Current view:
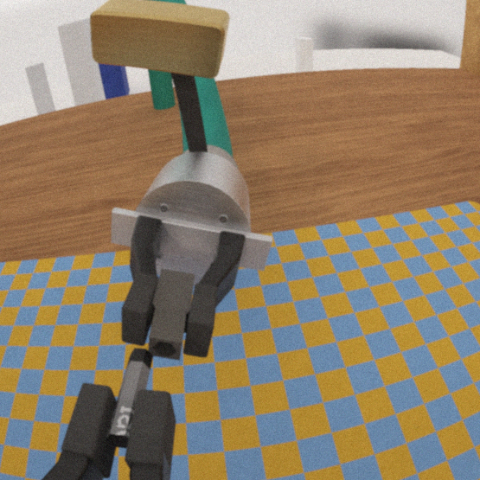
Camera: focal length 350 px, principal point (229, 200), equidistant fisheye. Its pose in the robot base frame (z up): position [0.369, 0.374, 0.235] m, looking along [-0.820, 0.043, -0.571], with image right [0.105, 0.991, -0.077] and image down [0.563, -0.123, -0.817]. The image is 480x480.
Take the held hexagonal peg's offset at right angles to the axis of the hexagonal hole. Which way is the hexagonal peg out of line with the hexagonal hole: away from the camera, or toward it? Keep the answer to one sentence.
It is out of line away from the camera.

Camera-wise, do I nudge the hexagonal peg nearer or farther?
nearer

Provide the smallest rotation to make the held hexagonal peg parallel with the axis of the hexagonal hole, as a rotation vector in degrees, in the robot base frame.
[1, 6, -1]

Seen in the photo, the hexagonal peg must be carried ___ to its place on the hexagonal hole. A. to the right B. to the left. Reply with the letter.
A

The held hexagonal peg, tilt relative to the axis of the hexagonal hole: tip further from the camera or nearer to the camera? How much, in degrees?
5.6° further

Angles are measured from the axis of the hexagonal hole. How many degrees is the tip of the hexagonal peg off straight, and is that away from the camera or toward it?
5.6°, away from the camera

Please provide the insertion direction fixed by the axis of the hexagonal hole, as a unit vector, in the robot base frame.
[-0.98, 0.08, -0.19]
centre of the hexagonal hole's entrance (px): (164, 349)
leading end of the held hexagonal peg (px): (141, 355)
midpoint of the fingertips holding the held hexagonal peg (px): (130, 403)
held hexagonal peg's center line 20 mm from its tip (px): (131, 394)
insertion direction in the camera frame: [-0.01, -0.41, 0.91]
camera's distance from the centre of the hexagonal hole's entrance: 13.8 cm
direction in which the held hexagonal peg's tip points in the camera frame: [-0.02, -0.32, 0.95]
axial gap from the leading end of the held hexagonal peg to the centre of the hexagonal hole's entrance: 2.9 mm
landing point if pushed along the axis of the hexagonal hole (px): (143, 350)
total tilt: 5.7°
